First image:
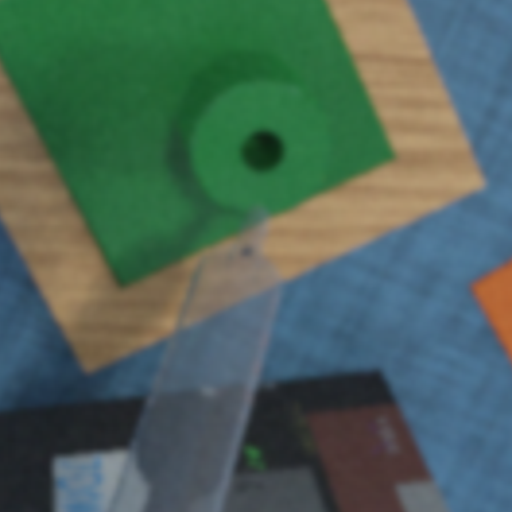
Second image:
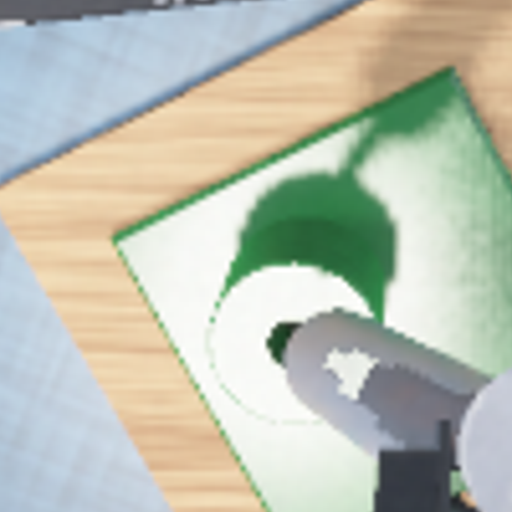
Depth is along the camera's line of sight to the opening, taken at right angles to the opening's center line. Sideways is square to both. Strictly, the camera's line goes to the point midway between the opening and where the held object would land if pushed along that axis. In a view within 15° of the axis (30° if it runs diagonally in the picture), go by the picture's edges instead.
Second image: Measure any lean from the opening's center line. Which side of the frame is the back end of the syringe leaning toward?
Right

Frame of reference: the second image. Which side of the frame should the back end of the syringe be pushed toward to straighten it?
Left

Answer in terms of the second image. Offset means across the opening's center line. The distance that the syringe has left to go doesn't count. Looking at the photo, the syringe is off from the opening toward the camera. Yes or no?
Yes

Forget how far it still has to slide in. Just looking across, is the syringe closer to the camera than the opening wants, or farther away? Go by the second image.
closer

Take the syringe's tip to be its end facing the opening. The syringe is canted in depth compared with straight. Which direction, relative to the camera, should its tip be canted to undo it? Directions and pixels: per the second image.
Toward the camera

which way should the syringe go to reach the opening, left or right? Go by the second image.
left

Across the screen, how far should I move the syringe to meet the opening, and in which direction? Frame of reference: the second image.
0.9 mm to the left

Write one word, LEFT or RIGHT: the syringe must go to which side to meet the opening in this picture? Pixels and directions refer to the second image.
LEFT
